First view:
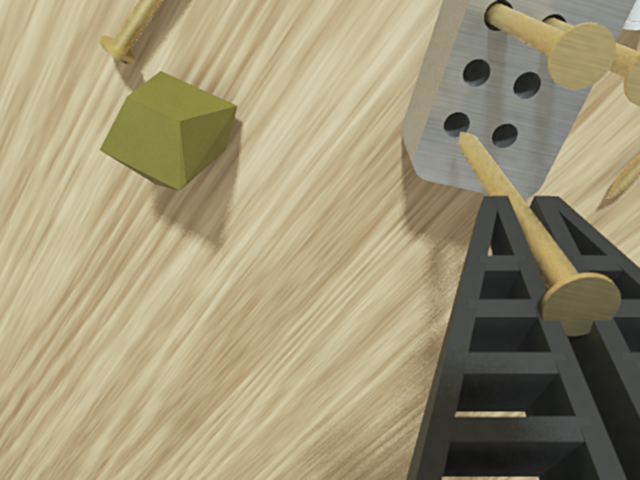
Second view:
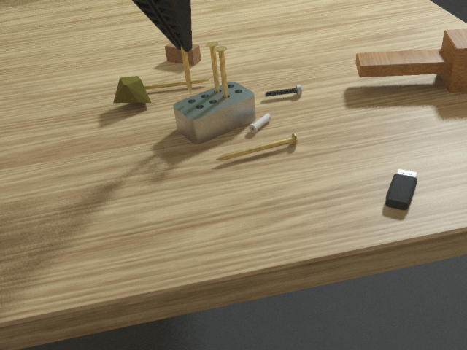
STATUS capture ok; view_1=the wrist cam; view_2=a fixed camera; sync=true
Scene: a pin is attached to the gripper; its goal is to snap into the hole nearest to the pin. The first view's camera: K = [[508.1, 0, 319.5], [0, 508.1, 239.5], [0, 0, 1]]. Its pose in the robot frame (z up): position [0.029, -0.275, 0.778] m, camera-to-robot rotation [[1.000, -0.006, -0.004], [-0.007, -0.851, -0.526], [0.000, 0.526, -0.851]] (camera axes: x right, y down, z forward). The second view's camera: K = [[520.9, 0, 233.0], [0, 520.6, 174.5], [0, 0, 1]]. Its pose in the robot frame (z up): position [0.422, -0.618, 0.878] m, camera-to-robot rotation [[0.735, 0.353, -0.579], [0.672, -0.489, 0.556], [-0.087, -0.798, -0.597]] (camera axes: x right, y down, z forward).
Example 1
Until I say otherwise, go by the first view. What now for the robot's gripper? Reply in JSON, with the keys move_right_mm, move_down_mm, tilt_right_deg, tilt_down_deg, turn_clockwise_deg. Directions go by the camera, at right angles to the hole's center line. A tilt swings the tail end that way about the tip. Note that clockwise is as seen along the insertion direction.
{"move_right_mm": 0.6, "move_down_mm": 0.3, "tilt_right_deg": 0, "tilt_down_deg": 0, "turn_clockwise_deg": 0}
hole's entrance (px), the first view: (456, 124)
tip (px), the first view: (461, 133)
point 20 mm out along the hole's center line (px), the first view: (474, 150)
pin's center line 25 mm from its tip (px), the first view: (486, 169)
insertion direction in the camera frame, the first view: [0.00, -0.53, 0.85]
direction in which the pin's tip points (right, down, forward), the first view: [0.00, -0.52, 0.85]
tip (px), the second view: (190, 93)
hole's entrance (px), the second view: (191, 101)
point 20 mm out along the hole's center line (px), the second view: (189, 82)
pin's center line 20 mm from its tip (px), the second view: (187, 75)
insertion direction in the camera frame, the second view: [0.09, 0.80, 0.60]
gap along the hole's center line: 8 mm
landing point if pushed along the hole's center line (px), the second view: (191, 101)
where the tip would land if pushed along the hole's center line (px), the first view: (454, 123)
